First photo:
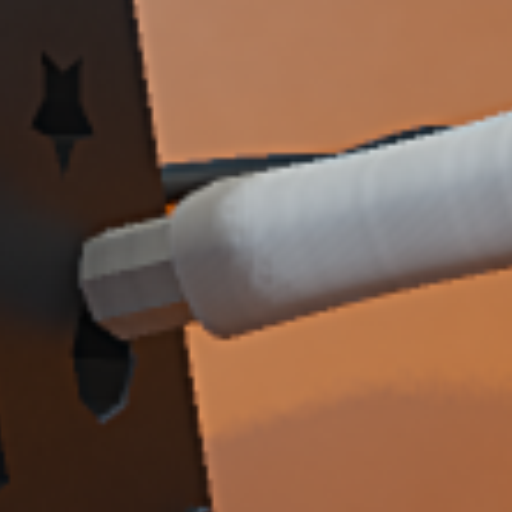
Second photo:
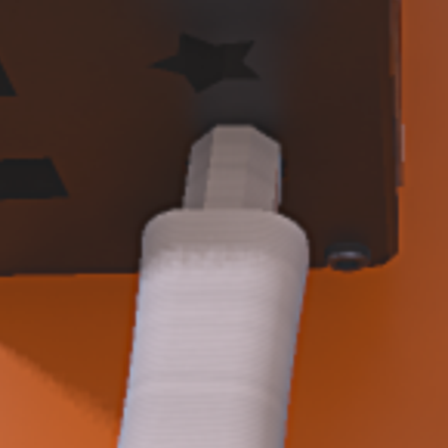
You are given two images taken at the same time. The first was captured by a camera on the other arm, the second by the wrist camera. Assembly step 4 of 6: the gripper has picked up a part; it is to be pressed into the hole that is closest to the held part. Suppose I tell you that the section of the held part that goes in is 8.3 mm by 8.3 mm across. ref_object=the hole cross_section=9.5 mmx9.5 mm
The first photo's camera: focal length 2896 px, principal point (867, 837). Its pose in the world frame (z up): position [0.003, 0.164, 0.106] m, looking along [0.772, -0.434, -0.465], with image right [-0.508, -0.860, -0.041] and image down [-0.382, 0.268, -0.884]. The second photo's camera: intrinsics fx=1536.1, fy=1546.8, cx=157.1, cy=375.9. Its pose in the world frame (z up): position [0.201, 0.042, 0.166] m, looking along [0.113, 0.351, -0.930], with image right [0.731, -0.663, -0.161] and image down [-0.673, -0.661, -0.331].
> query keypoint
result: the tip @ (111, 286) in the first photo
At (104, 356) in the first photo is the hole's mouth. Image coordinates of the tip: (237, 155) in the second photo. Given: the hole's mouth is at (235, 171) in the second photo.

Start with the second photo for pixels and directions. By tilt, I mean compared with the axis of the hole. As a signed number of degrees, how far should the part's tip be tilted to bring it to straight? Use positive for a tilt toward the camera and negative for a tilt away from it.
+14°
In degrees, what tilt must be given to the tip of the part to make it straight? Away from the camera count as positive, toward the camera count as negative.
-14°
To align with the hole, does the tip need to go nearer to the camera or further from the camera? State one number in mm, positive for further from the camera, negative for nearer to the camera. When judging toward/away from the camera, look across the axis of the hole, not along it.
6
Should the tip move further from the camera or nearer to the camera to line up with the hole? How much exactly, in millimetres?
Further, 6 mm
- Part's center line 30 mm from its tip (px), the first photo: (421, 211)
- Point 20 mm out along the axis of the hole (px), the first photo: (325, 366)
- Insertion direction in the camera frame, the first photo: [-0.97, -0.08, 0.23]
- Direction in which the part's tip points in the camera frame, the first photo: [-0.92, 0.13, 0.38]
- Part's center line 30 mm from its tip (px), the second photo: (204, 426)
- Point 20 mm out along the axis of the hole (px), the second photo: (230, 364)
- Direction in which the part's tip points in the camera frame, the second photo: [0.12, -0.83, 0.54]
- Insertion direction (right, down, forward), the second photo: [0.04, -0.94, 0.33]
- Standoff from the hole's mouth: 1 mm
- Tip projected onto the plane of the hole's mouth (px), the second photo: (237, 143)
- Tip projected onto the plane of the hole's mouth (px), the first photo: (98, 286)
